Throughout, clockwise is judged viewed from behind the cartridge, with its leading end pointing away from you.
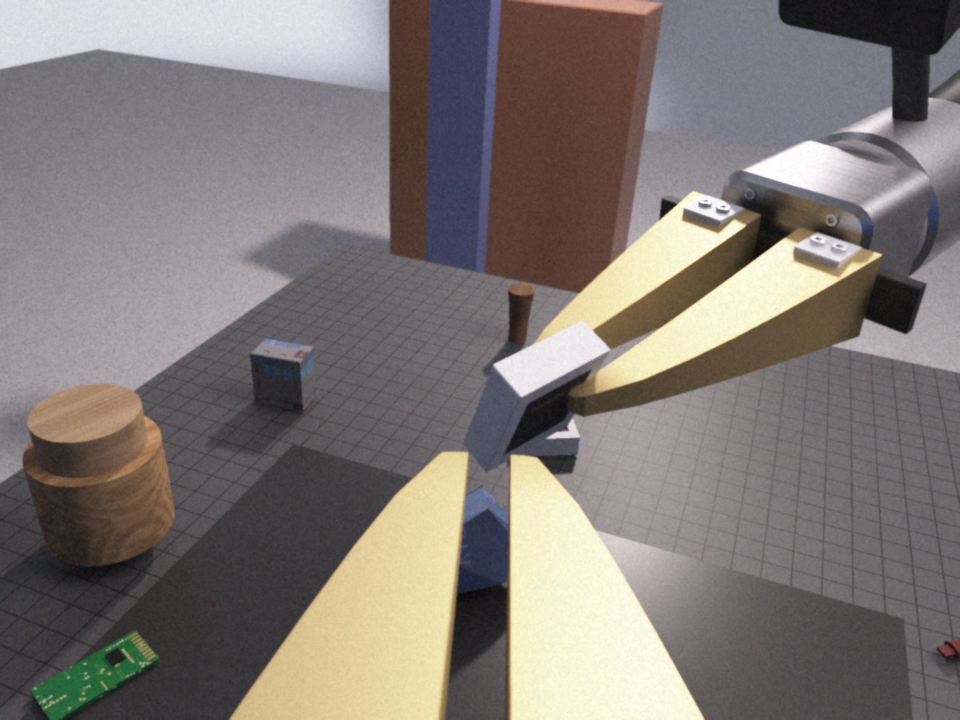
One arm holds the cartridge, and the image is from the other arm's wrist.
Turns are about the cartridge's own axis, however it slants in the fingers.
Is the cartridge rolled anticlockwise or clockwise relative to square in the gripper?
Anticlockwise
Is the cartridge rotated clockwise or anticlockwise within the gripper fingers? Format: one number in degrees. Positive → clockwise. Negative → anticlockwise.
-22
